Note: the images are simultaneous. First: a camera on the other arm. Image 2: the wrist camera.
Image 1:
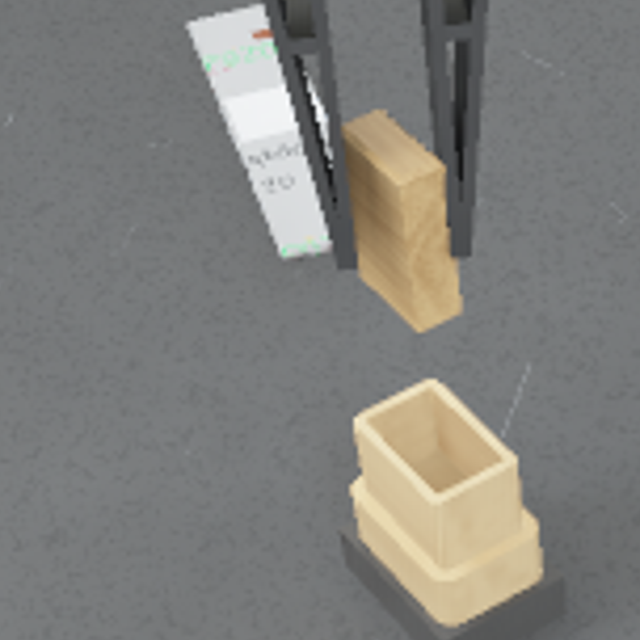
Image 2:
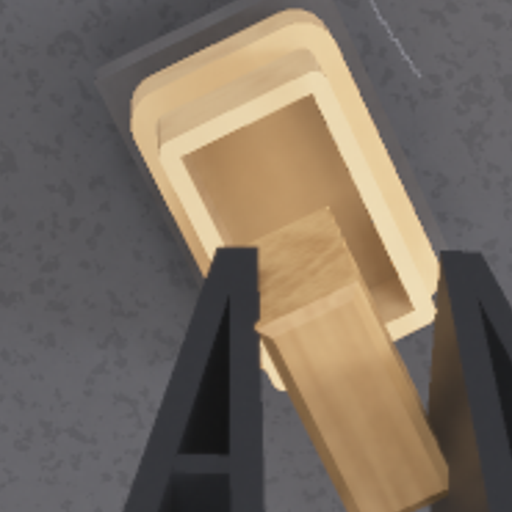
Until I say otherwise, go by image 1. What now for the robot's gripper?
It's lined up and straight, so push it straight in.

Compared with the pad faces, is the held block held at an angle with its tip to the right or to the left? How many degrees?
Right, 2°

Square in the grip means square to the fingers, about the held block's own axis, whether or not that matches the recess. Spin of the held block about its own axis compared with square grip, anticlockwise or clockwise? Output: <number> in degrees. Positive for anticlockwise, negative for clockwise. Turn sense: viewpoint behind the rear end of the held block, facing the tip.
27

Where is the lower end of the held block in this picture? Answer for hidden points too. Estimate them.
(411, 298)

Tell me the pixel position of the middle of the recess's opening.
(433, 439)

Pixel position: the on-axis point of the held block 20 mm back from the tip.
(392, 163)

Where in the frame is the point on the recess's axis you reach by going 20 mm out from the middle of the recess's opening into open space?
(417, 323)

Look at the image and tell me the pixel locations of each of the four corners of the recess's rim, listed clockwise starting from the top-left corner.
(364, 420), (430, 386), (505, 459), (437, 495)

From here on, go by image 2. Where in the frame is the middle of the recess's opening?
(299, 235)

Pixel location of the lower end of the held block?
(328, 317)

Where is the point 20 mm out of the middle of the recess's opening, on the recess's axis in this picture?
(320, 297)

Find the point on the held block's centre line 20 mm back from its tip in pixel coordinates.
(355, 400)

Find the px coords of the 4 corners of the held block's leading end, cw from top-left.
(253, 250), (321, 217), (402, 383), (335, 414)

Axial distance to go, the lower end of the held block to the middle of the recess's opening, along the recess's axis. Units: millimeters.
23.6 mm

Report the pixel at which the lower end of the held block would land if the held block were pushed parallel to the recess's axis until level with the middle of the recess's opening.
(303, 241)

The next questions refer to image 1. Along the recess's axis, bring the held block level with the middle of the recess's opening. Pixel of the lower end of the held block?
(431, 437)

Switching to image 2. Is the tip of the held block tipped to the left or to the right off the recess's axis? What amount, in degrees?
0°

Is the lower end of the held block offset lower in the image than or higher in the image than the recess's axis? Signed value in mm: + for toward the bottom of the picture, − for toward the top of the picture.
0.6

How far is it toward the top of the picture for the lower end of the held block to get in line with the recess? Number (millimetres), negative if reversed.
0.6
